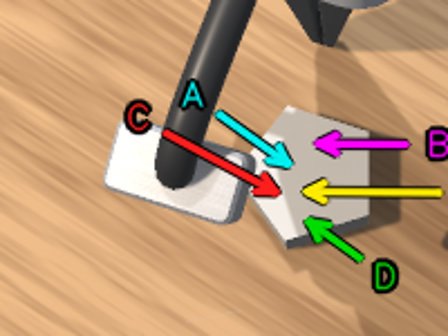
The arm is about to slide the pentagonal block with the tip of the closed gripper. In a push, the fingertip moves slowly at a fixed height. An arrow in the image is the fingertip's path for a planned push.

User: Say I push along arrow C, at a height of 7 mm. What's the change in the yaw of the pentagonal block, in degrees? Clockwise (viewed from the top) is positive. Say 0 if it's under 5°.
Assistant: -23
